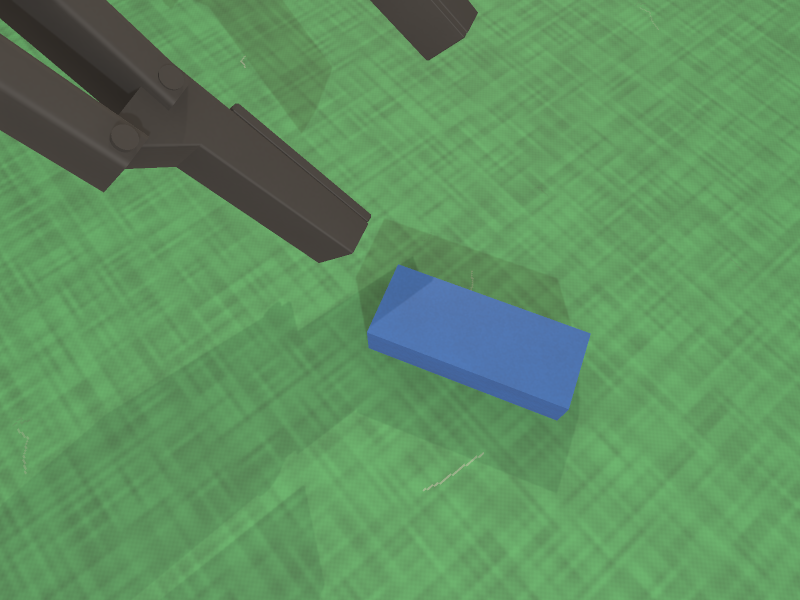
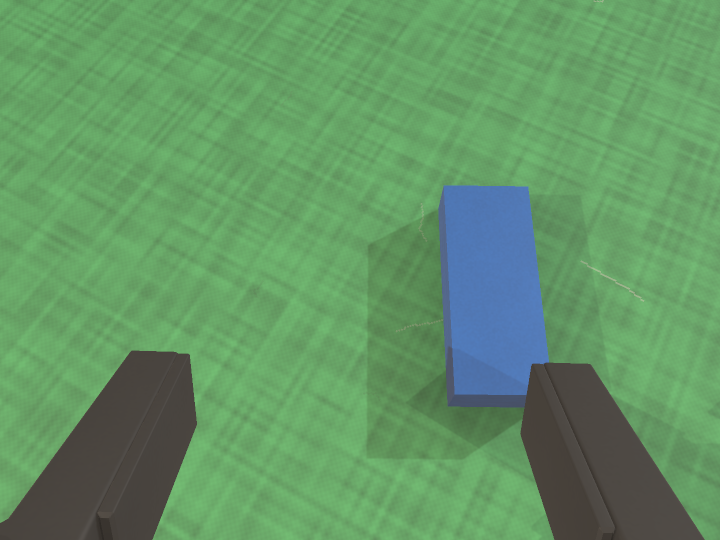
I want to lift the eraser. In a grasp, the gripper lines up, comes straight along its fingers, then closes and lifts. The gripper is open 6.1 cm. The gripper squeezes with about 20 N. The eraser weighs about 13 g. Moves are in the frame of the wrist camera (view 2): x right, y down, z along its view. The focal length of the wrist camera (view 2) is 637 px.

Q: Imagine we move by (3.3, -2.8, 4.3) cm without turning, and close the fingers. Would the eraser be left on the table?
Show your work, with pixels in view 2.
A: Open fingertips: (370, 246) and (613, 253)
Their height above the table: 1.6 cm
Way in: clear.
The fingers overlap it by 0.4 cm from their tips.
Width at the pads: 2.2 cm
Once gripped, the pads press on it head-on.
Weight: about 13 g
Center of mass: (489, 292)
The pads can hold that.
Answer: No
